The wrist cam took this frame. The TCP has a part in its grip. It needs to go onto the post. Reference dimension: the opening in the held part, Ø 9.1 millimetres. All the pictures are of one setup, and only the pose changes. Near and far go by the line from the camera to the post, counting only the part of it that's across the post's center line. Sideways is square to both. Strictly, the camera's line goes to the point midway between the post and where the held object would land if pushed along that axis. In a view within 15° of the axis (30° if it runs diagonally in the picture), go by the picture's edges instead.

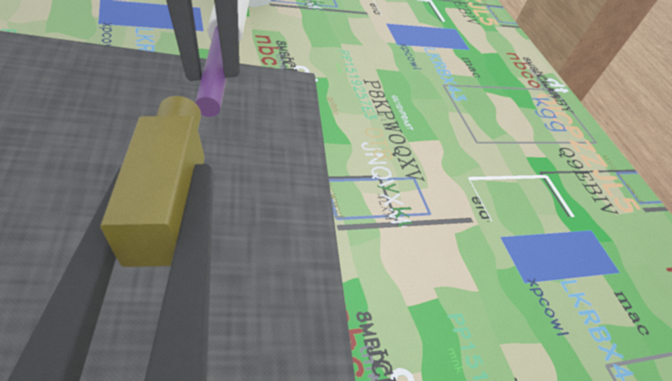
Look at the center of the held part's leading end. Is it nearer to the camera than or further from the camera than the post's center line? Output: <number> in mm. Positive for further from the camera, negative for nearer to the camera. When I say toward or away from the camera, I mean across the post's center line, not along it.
-3.9

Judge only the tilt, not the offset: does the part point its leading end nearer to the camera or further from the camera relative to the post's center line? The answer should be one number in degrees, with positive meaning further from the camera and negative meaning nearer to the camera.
0.4

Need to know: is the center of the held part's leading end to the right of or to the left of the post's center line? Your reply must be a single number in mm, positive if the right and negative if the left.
-7.7

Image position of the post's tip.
(207, 107)

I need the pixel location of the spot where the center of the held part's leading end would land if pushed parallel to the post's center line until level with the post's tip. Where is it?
(186, 91)

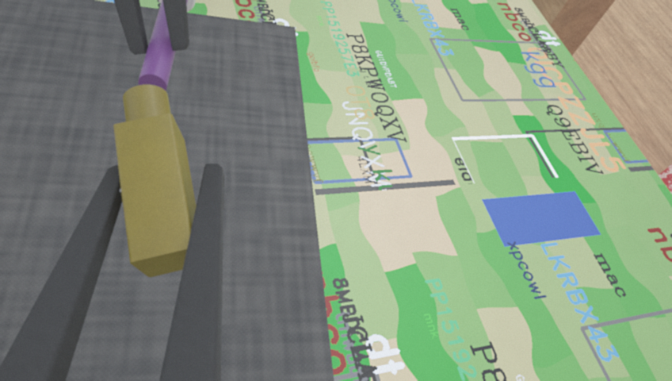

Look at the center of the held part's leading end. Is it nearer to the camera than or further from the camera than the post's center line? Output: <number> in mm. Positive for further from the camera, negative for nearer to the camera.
-2.1

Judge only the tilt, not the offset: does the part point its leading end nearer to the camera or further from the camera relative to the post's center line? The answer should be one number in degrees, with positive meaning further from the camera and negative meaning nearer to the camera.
-7.9

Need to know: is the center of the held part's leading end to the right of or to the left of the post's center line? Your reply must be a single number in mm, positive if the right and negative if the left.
-1.0

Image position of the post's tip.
(152, 84)

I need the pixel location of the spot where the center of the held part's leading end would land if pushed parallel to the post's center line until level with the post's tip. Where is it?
(150, 78)

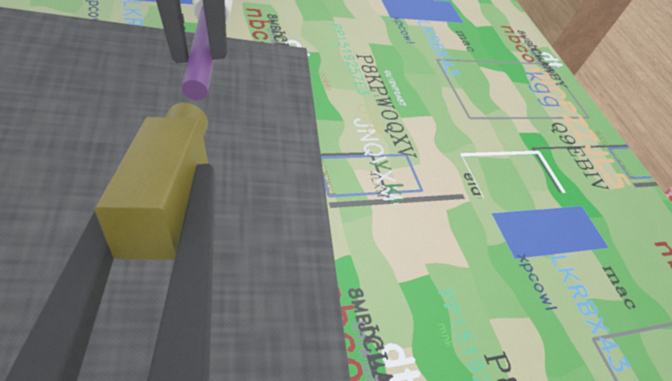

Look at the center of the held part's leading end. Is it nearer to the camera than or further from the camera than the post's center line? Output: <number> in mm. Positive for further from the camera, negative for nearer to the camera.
1.3

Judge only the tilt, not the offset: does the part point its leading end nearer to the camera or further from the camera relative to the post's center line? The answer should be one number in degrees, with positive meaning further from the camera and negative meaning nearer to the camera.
9.7

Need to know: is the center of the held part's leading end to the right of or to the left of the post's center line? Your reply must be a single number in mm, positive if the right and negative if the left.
-0.1

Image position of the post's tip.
(194, 90)

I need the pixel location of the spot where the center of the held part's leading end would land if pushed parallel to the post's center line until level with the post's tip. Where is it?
(193, 93)

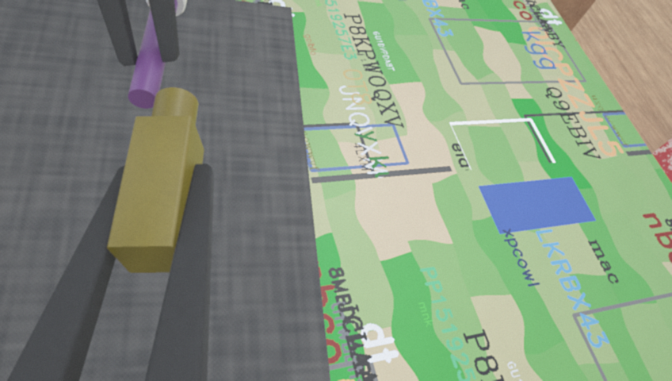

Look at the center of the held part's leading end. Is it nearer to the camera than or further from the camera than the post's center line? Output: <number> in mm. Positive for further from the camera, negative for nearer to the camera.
-4.6

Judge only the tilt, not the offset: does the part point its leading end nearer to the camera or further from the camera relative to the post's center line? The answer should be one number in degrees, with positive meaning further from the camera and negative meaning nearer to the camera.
-2.9

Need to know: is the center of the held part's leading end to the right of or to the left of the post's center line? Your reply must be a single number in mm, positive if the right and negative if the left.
9.6

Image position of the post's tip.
(142, 99)

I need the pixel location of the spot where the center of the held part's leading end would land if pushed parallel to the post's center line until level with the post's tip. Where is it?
(177, 97)

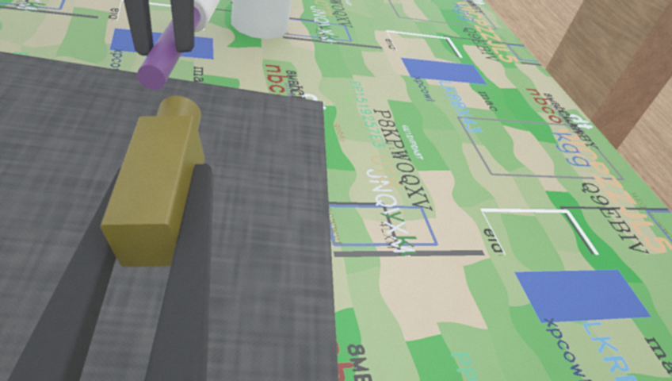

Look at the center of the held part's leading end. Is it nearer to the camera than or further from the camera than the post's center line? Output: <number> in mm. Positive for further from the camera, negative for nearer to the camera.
3.6

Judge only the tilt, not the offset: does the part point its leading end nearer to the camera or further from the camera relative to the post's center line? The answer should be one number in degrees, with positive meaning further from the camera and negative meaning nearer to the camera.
-2.6

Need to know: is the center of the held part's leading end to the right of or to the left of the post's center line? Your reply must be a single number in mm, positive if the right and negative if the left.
12.0

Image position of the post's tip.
(151, 77)

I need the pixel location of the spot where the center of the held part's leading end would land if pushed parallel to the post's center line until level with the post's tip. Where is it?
(183, 106)

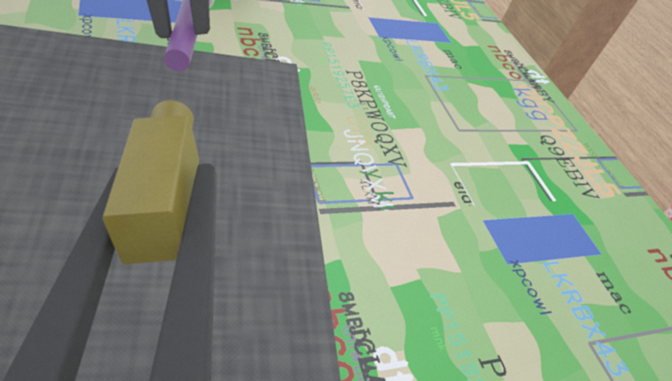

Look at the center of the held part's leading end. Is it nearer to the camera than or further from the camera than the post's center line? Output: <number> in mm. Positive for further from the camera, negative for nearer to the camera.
5.7

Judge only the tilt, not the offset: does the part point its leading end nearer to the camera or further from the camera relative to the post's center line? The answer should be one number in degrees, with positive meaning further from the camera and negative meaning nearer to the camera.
5.3

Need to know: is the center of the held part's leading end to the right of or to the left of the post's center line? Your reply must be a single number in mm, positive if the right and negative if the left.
3.6

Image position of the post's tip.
(176, 60)

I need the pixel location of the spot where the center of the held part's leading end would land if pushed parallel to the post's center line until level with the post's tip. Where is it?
(183, 77)
